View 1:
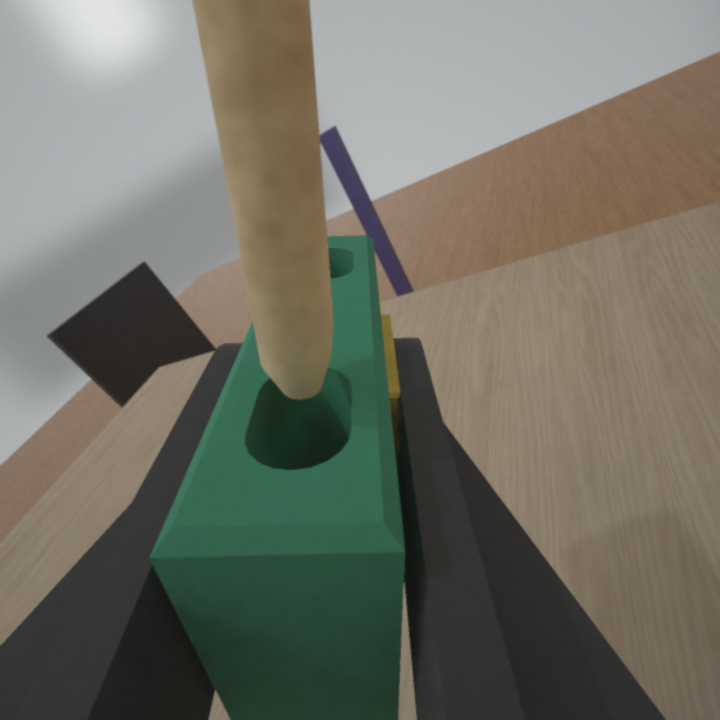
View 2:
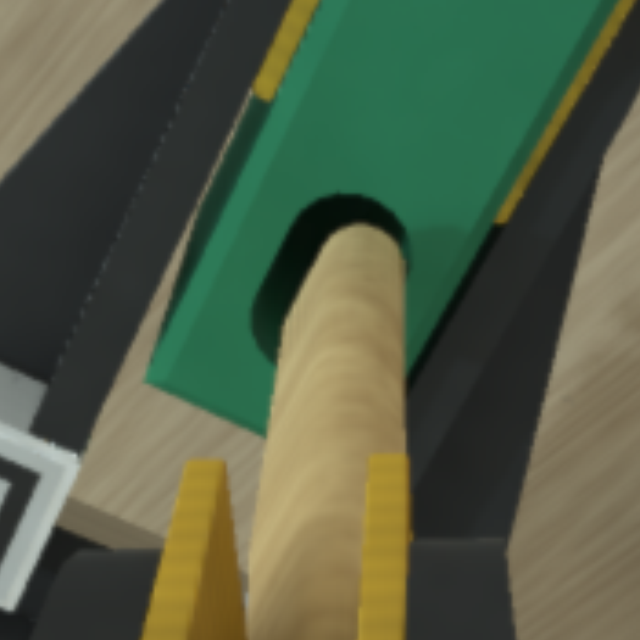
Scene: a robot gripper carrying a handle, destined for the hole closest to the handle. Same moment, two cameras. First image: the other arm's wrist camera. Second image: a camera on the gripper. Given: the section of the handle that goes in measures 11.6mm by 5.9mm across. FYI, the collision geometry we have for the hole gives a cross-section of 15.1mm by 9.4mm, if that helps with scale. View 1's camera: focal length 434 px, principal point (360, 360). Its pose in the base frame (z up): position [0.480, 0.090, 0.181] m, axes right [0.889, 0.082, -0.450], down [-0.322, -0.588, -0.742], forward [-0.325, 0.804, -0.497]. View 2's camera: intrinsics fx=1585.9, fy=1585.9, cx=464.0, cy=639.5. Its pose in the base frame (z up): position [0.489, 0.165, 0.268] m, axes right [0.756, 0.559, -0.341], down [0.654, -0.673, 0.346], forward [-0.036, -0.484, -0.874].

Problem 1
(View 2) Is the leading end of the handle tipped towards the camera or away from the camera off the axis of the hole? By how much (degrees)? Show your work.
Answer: Leading end at (344, 280)
30 mm back along its center line: (329, 474)
If it were straight, that would be at (330, 472)
The difference has a component of 2.4 px away from the camera
At about 15.77 px/mm, that's 2.4 / 15.77 = 0.2 mm
Its back end leans asin(0.2 / 30) = 0° that way
Answer: 0°

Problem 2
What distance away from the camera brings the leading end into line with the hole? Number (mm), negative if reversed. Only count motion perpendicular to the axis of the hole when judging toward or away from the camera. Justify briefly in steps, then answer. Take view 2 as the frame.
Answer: View 2: leading end at (344, 280), hole at (330, 289)
View 1: leading end at (304, 376), hole at (302, 409)
Let g be the gap along the axis, d the offset away from view 2's camera, and s the offset to the right in view 2
s ≈ 1.0 mm
In view 2 it looks -0.7 mm out along the axis: 0.36 g + 0.93 d - 0.01 s = -0.7
In view 1 it looks 3.1 mm out along the axis: 0.78 g - 0.61 d + 0.12 s = 3.1
Solving: g = 2.5 mm, d = -1.7 mm
Answer: 1.7
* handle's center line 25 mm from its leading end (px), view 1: (264, 56)
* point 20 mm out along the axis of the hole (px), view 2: (320, 404)
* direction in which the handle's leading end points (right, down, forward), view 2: [-0.03, -0.55, 0.83]
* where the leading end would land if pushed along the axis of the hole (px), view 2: (345, 268)
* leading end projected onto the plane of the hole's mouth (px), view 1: (306, 396)
